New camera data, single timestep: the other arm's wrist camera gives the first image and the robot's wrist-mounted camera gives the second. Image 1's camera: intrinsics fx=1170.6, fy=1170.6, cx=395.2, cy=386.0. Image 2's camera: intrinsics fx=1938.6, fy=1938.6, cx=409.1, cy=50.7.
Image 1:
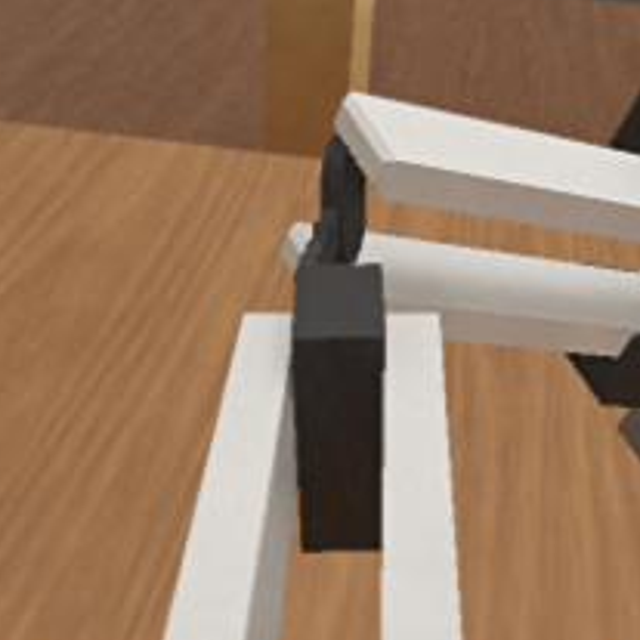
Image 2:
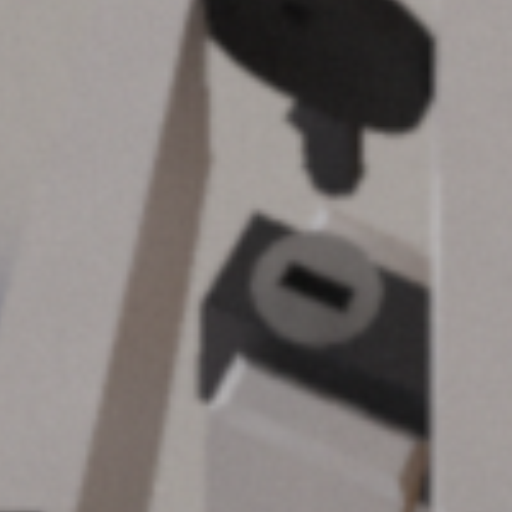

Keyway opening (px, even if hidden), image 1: (337, 324)
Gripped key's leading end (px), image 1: (302, 280)
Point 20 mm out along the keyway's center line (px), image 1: (338, 266)
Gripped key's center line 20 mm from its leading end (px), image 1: (330, 226)
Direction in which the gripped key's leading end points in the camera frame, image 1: [-0.16, 0.52, -0.84]
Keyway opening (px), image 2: (316, 287)
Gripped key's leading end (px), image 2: (327, 183)
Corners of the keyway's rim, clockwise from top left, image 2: (289, 260), (357, 290), (344, 314), (276, 284)
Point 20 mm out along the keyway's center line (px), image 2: (332, 179)
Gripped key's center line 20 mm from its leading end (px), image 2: (321, 95)
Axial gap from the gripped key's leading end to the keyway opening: 10.3 mm
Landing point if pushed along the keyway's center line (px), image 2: (319, 237)
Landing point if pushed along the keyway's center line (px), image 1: (299, 311)
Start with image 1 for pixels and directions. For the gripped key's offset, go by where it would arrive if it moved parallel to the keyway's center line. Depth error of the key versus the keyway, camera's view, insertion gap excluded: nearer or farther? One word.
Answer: nearer
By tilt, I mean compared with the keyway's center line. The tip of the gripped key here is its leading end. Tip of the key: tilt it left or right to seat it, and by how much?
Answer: Right by 11.2°
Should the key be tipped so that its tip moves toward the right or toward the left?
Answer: Its tip should move toward the right.
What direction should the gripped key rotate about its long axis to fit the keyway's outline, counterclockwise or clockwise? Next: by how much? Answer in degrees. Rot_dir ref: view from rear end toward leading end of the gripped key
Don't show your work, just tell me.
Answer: 2.2 degrees counterclockwise
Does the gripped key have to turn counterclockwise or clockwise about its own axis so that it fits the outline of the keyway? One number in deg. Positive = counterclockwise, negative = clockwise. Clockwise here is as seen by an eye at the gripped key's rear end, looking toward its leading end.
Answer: 2.2
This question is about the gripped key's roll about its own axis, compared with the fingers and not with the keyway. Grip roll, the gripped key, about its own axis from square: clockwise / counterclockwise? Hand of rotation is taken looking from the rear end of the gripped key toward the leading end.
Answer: Clockwise
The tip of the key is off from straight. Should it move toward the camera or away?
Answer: toward
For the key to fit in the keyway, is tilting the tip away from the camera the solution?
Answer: No
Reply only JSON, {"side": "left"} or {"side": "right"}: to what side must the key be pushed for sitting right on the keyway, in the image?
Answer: {"side": "right"}
